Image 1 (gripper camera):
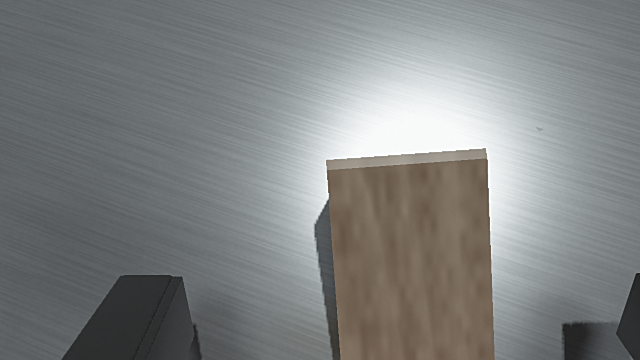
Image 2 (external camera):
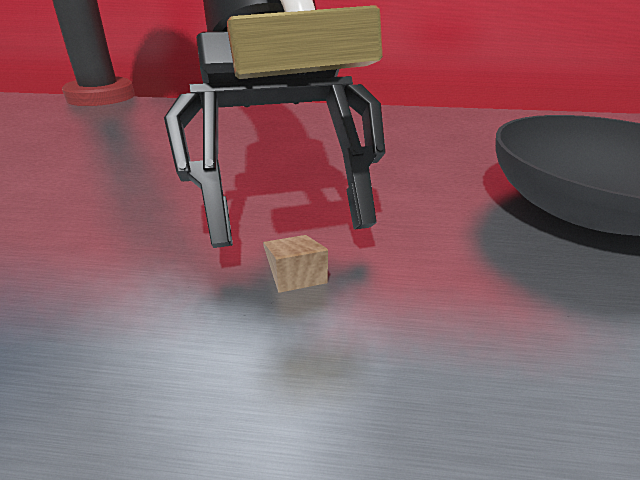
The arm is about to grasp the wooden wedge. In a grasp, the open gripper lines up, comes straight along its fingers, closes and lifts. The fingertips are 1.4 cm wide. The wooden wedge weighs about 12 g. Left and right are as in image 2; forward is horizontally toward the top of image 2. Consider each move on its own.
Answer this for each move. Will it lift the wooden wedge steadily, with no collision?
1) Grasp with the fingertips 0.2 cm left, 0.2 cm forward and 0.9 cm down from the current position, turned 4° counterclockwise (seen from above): Yes.
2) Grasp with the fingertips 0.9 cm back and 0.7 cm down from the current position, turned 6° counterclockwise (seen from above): Yes.
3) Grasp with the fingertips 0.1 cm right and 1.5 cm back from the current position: Yes.
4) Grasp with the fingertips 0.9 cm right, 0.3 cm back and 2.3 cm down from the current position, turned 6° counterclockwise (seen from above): No.
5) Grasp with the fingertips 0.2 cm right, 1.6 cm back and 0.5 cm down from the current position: Yes.
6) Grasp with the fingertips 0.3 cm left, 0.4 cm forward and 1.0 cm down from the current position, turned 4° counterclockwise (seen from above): Yes.
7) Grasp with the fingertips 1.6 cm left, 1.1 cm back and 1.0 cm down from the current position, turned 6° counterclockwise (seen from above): Yes.
